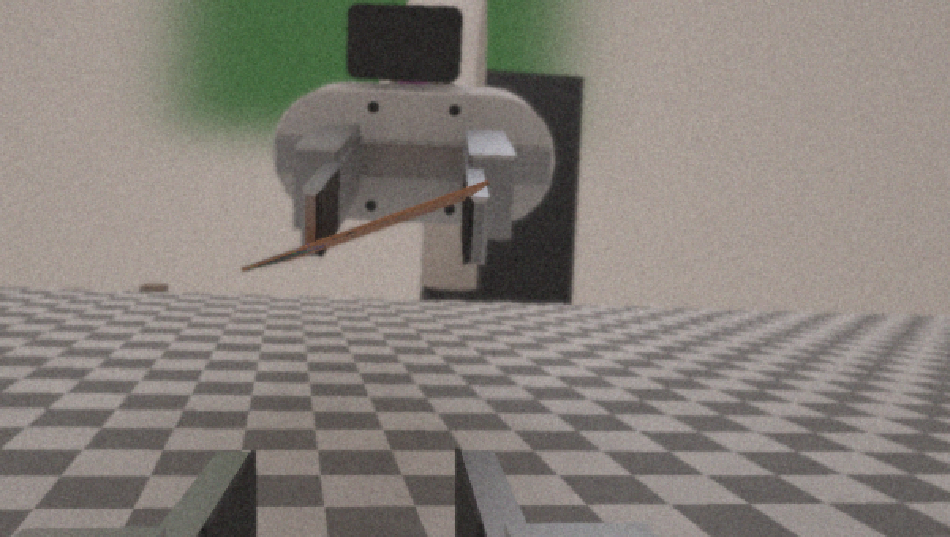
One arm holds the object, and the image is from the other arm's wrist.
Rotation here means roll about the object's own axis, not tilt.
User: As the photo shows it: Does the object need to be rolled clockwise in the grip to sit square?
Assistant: yes
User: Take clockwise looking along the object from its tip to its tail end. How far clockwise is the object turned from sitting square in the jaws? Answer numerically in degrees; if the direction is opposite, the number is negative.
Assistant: -22
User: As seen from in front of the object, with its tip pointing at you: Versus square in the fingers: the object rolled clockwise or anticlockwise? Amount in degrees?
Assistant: anticlockwise, 22°
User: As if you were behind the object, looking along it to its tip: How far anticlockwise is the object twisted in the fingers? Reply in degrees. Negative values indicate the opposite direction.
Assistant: -22
